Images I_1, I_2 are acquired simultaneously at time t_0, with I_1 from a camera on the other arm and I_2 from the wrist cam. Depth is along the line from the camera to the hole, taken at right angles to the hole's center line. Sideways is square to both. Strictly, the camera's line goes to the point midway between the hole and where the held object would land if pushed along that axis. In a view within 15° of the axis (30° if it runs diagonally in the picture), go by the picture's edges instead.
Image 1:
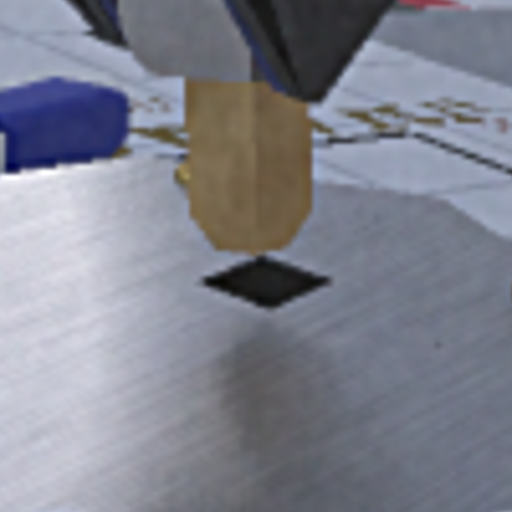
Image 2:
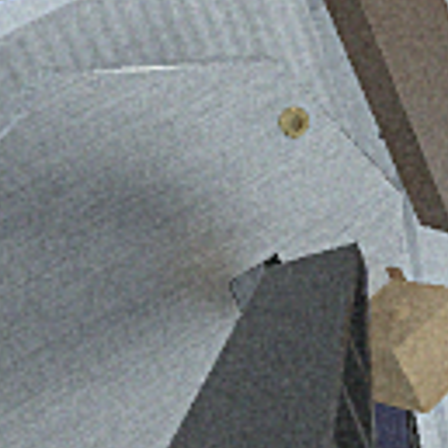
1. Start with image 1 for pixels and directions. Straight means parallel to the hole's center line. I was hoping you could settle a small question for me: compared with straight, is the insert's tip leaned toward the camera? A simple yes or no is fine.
Yes
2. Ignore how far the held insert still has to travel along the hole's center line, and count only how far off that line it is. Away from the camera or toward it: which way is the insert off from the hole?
toward
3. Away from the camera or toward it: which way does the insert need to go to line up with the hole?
away
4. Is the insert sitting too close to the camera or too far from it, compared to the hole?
Too close
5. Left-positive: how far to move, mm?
-1.3 mm
